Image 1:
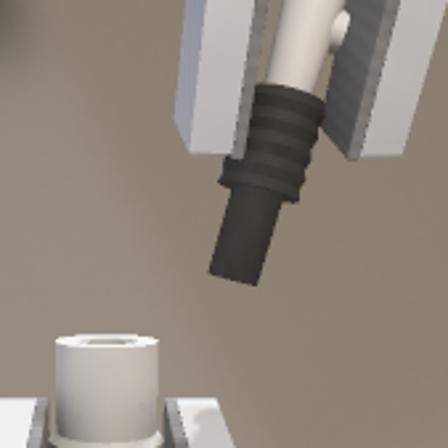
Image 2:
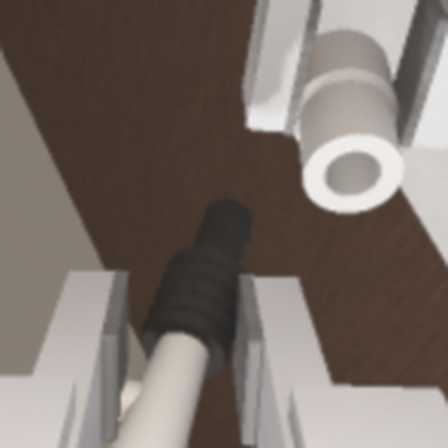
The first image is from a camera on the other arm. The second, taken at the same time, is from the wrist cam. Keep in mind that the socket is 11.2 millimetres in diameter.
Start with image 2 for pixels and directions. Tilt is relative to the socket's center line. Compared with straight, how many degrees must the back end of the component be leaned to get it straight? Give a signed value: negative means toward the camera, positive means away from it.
+2°

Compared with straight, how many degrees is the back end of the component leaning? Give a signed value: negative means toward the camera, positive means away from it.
-2°

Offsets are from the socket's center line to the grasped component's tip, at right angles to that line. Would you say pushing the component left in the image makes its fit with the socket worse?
Yes

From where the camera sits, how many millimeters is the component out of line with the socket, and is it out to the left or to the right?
24 mm, to the left

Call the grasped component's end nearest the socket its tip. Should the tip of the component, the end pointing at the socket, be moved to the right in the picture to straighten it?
No

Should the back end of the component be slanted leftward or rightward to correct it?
It should be slanted rightward.
